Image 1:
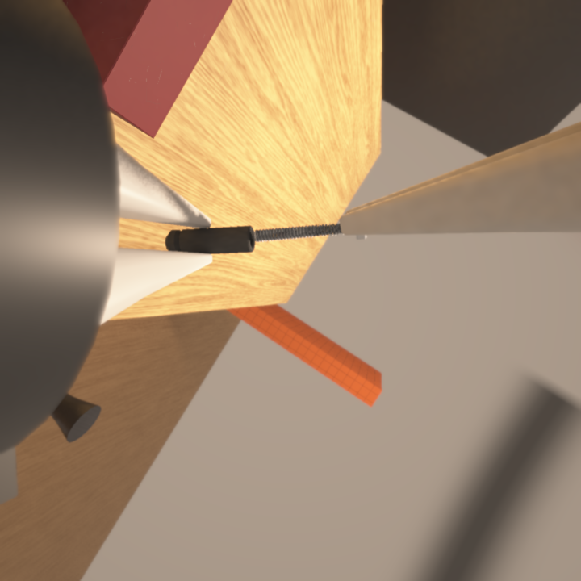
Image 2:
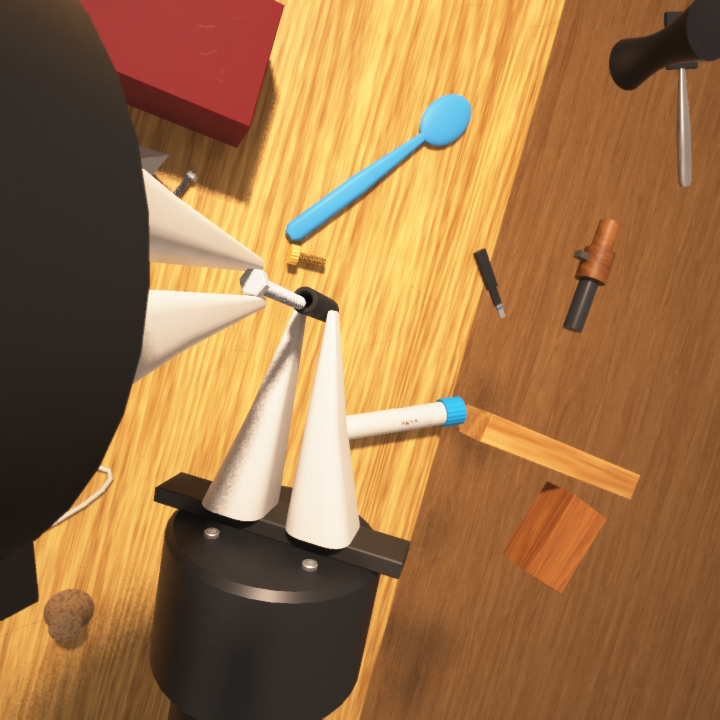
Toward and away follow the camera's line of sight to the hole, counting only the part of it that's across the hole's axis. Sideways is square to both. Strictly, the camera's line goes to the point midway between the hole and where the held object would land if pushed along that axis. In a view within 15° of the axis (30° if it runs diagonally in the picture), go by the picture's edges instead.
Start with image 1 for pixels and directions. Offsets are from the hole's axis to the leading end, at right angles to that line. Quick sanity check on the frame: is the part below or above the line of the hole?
Above

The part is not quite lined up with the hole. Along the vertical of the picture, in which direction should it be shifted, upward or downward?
Downward

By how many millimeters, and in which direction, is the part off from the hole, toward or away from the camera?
1.2 mm toward the camera

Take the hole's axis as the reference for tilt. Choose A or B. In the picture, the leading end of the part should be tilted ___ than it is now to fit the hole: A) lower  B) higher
B

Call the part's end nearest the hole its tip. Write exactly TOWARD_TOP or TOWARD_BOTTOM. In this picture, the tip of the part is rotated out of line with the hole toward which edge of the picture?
TOWARD_BOTTOM
